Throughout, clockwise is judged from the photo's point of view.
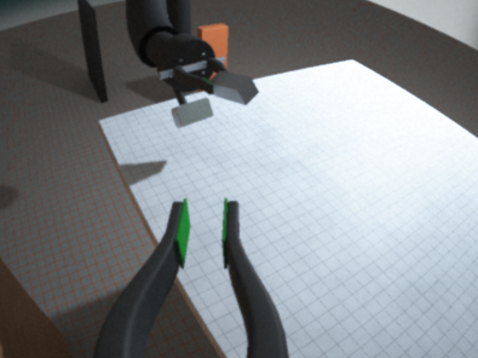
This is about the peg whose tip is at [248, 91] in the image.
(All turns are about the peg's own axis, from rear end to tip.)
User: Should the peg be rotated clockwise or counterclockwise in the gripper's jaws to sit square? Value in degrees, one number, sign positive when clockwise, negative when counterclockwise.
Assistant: 27
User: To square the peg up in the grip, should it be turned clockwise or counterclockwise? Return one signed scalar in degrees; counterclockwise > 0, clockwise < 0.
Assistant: -27
